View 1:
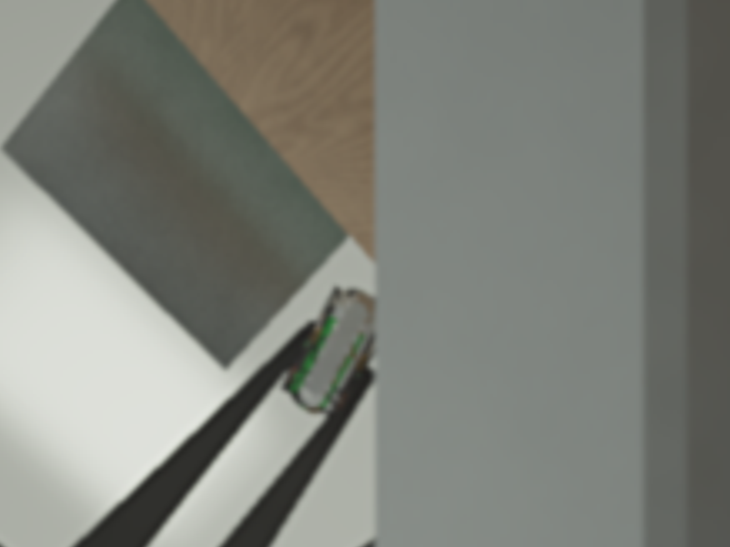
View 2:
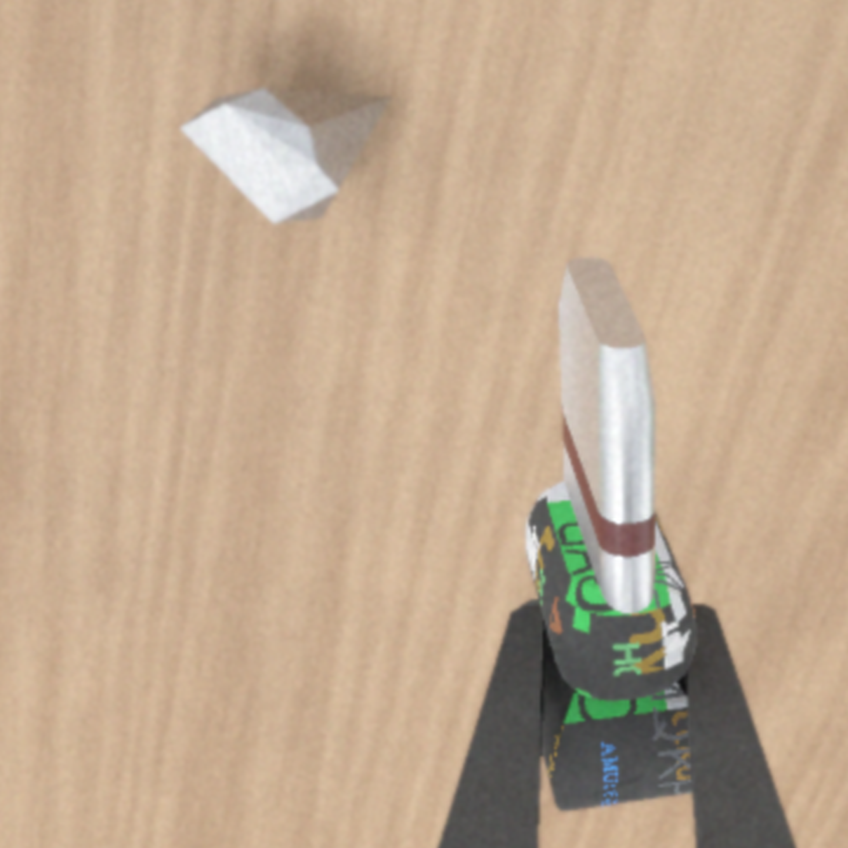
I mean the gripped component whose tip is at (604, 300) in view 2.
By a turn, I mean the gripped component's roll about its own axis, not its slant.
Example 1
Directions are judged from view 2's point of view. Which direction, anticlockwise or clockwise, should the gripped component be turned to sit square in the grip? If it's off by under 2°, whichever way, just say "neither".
clockwise
